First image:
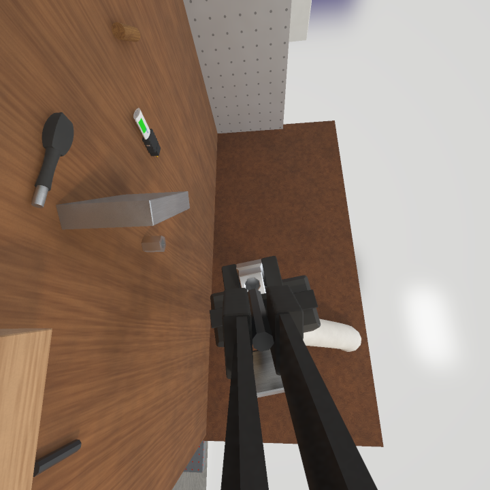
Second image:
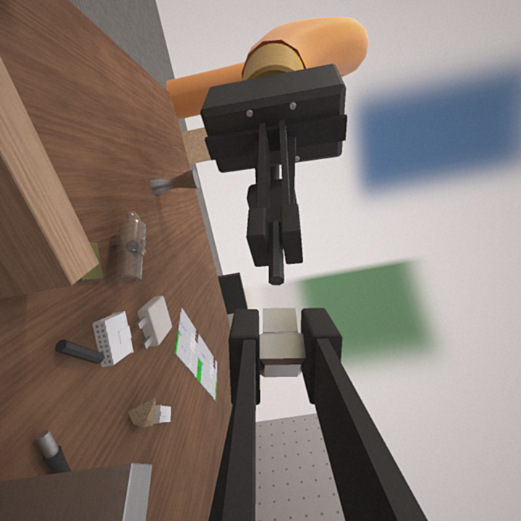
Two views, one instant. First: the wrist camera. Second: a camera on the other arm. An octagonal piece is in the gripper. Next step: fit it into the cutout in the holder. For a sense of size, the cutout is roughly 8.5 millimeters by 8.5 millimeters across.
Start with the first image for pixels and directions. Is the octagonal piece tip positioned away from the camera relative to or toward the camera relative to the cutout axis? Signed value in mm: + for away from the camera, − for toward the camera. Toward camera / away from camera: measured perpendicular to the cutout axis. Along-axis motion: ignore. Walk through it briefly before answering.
The first image: tip at x=253, y=295, cutout at x=252, y=285
The second image: tip at x=276, y=281, cutout at x=278, y=315
Let g be the gap along the axis, d the offset away from the first image's camera, and s the offset to the right in the first image
s ≈ 0.1 mm
In the first image it looks 5.6 mm out along the axis: 0.37 g + 0.93 d = 5.6
In the second image it looks 16.8 mm out along the axis: 0.87 g + 0.49 d + 0.02 s = 16.8
Solving: g = 20.5 mm, d = -2.1 mm
Answer: -2.1
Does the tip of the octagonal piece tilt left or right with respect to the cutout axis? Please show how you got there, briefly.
Tip at x=253, y=295
30 mm back along its center line: x=260, y=327
If it were straight, that would be at x=256, y=326
The difference has a component of 3.4 px right
At about 2.47 px/mm, that's 3.4 / 2.47 = 1.4 mm
Its rear end leans asin(1.4 / 30) = 3° that way, so its tip points left
Answer: left
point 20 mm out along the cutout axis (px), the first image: x=253, y=299
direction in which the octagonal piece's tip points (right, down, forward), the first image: [-0.05, -0.24, 0.97]
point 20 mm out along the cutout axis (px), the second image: x=275, y=279
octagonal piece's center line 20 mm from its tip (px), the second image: x=275, y=250
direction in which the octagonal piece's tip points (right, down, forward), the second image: [-0.03, 0.77, -0.63]
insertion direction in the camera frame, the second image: [0.01, 0.76, -0.66]
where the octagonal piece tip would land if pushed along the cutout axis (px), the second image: x=278, y=318
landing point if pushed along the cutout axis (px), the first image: x=252, y=281
